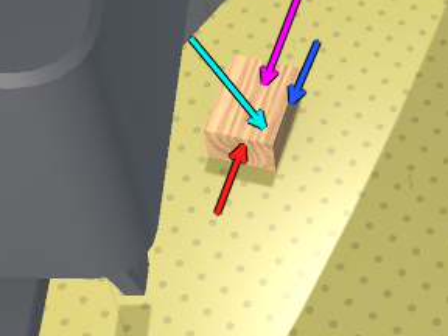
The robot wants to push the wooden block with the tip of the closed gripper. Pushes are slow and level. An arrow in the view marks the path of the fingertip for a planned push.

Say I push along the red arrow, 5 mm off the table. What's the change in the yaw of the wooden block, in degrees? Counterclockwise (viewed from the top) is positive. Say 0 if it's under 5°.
0
